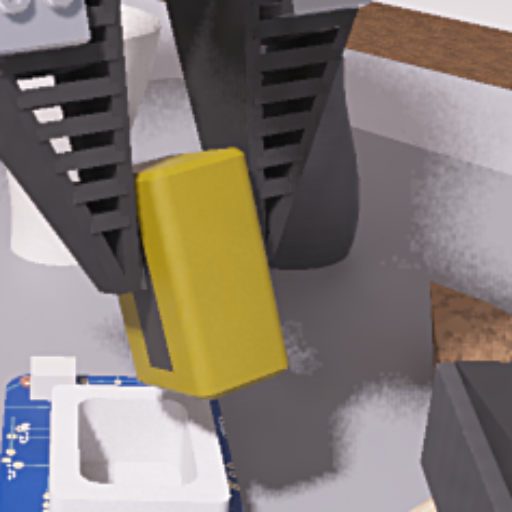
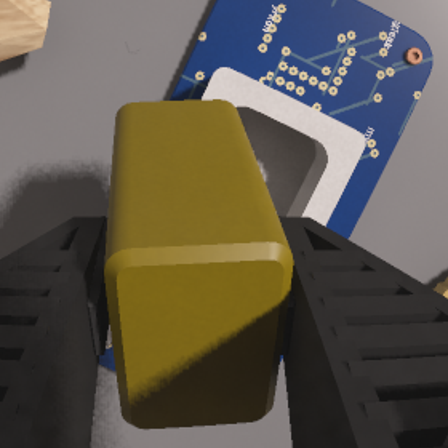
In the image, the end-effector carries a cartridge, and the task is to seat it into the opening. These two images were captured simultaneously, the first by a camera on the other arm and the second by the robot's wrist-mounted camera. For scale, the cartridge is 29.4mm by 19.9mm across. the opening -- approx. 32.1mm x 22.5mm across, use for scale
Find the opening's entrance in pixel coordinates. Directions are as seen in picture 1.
(135, 439)
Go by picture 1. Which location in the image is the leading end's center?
(212, 378)
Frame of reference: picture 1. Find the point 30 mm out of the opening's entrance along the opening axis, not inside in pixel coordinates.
(145, 301)
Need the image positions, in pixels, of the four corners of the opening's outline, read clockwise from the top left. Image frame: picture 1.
(76, 397), (184, 400), (200, 485), (79, 483)
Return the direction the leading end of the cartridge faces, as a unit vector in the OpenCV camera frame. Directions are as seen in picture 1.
[0.23, 0.94, 0.23]
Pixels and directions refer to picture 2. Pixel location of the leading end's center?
(177, 177)
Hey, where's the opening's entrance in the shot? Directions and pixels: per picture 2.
(248, 197)
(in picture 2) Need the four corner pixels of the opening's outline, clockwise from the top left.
(231, 98), (335, 149), (263, 290), (163, 244)
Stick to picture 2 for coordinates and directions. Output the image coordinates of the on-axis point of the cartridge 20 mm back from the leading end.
(185, 244)
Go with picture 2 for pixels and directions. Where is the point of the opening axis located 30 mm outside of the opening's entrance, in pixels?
(254, 232)
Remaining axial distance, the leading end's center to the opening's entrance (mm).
14.1 mm
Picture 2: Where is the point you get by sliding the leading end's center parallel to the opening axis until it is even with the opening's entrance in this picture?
(183, 167)
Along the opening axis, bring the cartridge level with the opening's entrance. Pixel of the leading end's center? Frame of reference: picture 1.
(205, 440)
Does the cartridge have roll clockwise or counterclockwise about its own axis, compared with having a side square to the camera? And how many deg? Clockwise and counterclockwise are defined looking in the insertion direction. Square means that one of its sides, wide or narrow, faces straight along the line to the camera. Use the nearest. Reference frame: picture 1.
counterclockwise, 27 deg
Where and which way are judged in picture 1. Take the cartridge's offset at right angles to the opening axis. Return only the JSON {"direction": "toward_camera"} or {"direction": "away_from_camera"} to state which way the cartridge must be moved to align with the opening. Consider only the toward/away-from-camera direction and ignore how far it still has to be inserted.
{"direction": "toward_camera"}
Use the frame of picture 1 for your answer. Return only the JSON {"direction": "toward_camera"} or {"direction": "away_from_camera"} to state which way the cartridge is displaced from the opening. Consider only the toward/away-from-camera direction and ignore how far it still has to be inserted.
{"direction": "away_from_camera"}
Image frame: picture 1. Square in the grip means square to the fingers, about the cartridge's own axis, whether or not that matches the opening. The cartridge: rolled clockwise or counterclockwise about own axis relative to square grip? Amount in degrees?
0 deg
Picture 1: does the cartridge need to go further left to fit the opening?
yes
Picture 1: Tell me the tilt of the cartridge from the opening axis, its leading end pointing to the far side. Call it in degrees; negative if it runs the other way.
-14
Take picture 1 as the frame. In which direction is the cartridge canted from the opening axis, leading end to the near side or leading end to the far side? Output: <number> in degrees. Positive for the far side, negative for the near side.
-14
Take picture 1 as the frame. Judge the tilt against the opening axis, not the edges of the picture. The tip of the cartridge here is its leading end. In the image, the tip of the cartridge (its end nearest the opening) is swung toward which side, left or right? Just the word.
right
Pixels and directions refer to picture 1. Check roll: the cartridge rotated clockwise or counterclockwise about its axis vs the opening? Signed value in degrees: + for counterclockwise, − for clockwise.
25
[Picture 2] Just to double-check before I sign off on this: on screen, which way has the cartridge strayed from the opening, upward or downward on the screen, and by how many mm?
Upward, 5.8 mm
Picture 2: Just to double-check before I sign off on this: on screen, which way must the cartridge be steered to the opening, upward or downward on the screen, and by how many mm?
Downward, 5.8 mm
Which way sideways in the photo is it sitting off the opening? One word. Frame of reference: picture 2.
left
